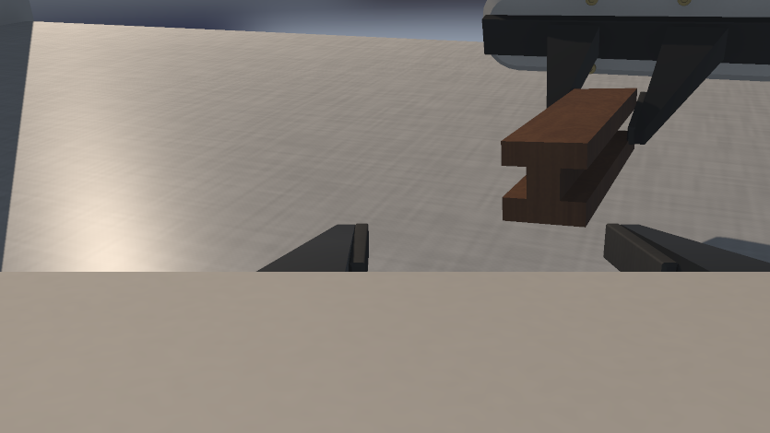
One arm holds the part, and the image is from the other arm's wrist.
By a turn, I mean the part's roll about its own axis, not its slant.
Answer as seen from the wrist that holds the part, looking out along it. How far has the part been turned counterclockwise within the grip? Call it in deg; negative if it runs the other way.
-4
